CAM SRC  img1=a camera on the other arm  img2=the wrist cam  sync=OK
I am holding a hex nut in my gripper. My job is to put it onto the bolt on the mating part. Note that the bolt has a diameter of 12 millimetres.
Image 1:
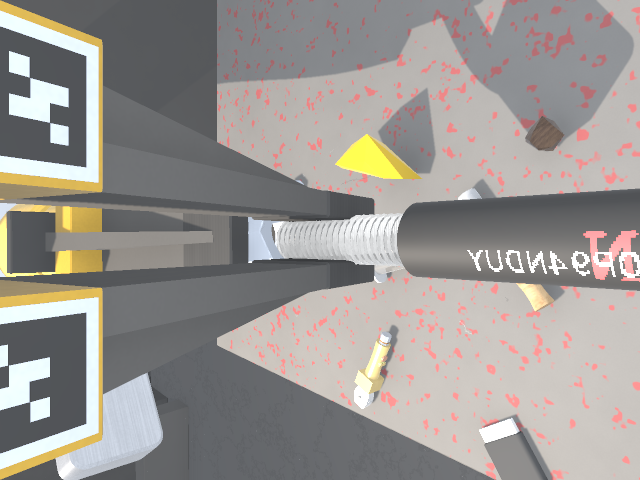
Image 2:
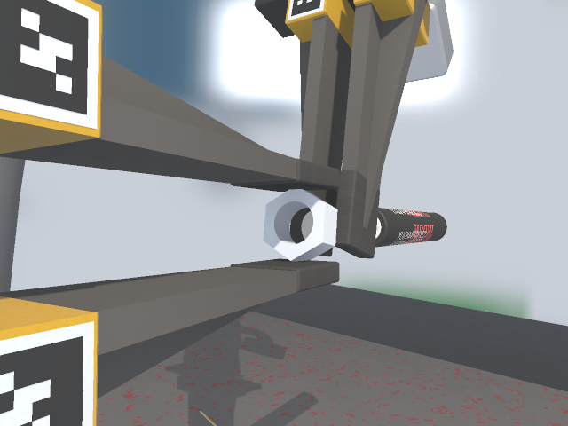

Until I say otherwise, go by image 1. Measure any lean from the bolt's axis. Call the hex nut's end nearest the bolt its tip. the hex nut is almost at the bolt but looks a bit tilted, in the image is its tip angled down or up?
its tip is angled up.
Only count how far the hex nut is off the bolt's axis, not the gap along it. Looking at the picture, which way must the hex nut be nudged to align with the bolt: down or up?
Down
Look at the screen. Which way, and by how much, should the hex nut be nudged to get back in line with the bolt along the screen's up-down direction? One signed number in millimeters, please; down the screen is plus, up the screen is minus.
+2 mm
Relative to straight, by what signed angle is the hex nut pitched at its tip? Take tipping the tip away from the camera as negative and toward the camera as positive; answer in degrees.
-8°
